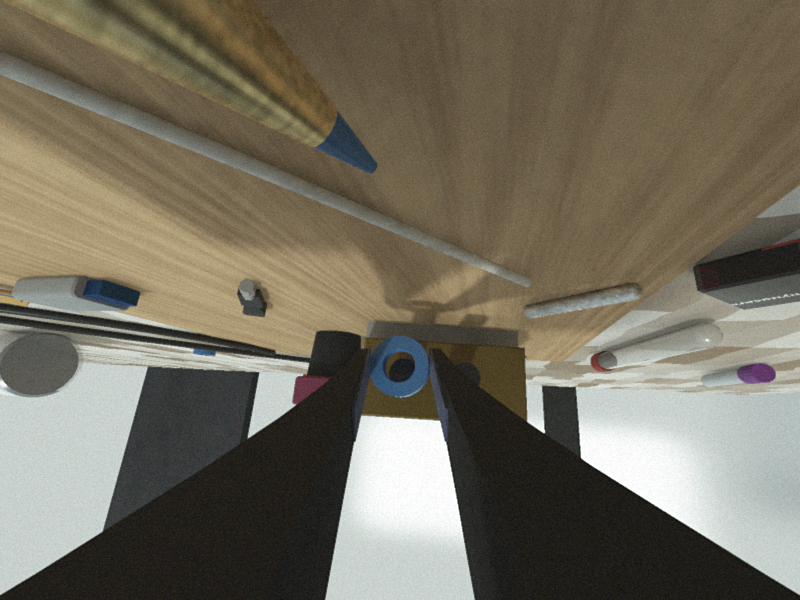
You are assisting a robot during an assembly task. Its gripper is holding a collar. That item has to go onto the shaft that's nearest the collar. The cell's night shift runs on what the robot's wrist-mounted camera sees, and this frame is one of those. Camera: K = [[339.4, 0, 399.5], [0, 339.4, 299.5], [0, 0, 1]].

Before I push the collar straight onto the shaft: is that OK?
No. Swing the collar's back end 10° to the right, pivoting on its leading end. Move the collar 0.08 cm to the right and 0.14 cm toward the bottom of the picture. Then push it straight on.
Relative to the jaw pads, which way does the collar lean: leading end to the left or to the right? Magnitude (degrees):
Right, 10°
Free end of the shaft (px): [403, 372]
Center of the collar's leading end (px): [401, 367]
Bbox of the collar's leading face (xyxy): [373, 339, 430, 397]
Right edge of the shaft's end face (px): [418, 372]
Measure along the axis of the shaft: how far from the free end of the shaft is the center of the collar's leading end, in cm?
Hard to tell from nearly end-on: probably 0.20 to 1.50 cm. A look from the side would help.
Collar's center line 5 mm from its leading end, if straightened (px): [401, 365]
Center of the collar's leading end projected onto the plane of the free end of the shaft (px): [401, 368]
